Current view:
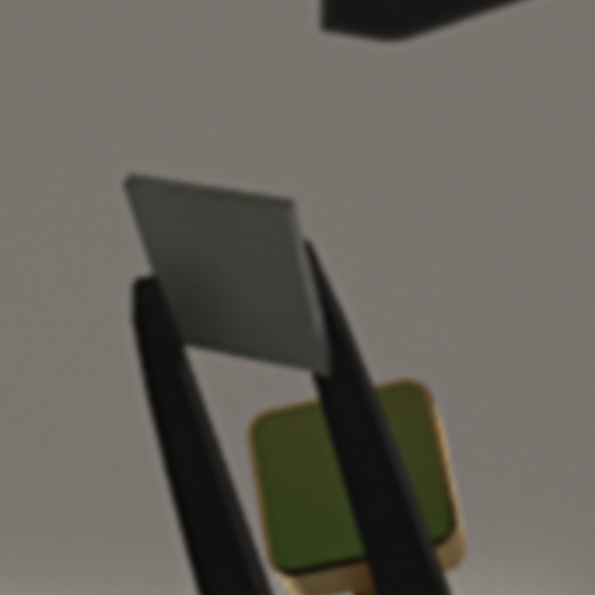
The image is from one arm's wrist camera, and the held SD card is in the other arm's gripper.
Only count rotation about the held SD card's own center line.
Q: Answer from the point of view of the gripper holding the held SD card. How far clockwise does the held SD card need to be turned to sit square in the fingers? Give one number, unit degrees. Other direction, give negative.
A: 29
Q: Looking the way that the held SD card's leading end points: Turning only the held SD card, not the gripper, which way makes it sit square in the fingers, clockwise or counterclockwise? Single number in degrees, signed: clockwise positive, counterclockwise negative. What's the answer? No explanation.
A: 29
